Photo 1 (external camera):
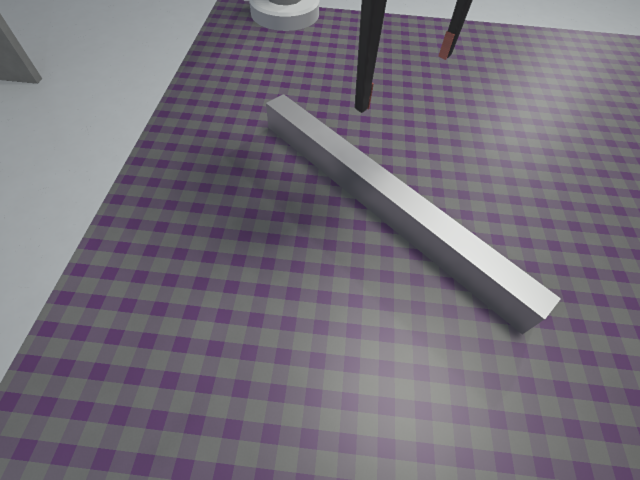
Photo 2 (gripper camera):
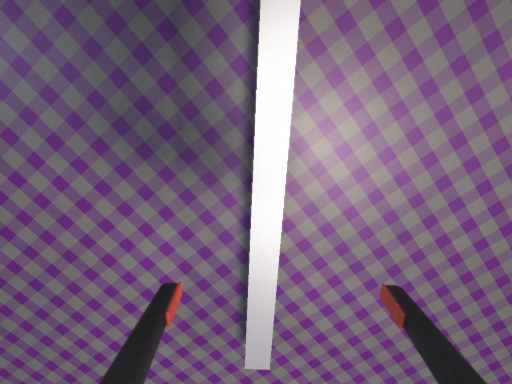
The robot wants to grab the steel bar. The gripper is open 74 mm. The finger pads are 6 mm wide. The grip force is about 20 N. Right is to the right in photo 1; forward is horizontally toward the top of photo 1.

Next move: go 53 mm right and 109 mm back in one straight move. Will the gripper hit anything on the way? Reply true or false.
false
